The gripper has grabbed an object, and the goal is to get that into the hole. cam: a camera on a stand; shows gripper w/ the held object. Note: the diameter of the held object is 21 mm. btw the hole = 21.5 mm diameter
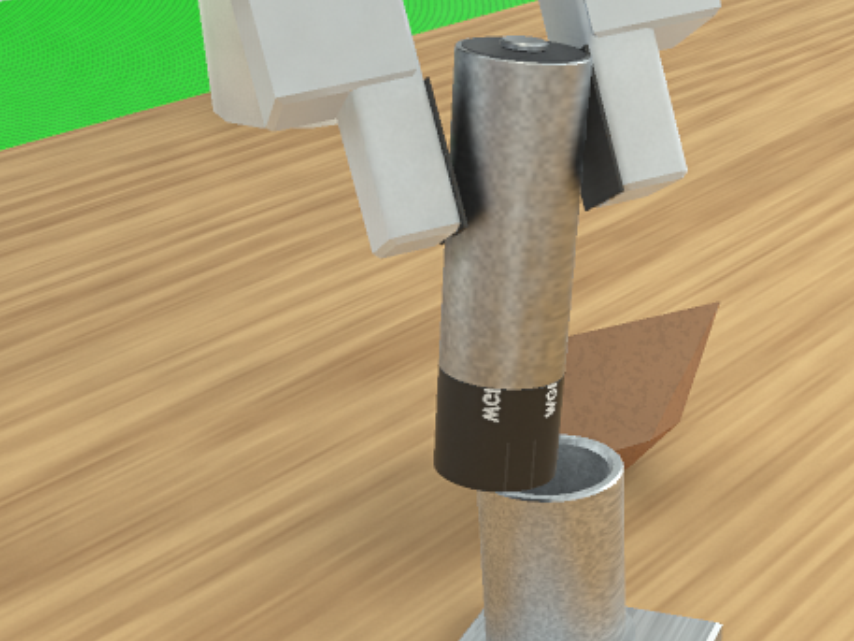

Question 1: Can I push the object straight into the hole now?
Not yet. Swing the object's back end 6.3° left and 2.6° to the near side, pivoting on its leading end. Move the object 9.6 mm right and 14.4 mm to the far side. Then guide it straight in.
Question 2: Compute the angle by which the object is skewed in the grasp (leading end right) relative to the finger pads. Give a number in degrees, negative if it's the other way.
-12.7
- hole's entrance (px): x=549, y=465
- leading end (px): x=494, y=468
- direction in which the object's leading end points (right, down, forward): [-0.09, 0.90, 0.43]
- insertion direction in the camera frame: [0.01, 0.88, 0.48]
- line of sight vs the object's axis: 65.8°
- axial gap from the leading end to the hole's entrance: 7.2 mm
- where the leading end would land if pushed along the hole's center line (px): x=496, y=505
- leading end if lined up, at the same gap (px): x=548, y=429
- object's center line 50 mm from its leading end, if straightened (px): x=479, y=181
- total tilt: 6.8°
